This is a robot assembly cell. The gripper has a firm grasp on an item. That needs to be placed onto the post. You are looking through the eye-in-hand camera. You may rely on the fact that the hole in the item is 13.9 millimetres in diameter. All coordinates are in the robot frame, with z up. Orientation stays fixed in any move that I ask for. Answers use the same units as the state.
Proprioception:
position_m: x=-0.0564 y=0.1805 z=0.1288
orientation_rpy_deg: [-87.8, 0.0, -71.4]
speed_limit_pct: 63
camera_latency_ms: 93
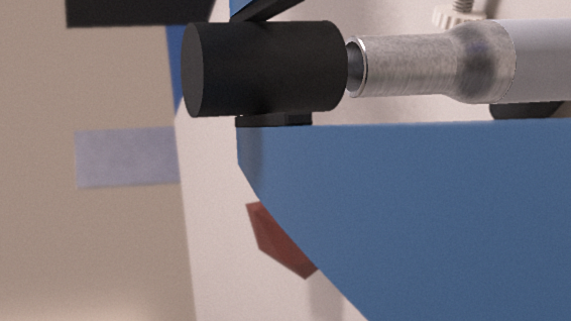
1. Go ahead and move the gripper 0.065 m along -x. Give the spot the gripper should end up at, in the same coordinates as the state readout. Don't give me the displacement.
x=-0.1214 y=0.1805 z=0.1288
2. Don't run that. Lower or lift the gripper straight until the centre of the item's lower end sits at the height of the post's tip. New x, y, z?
x=-0.0564 y=0.1805 z=0.1214
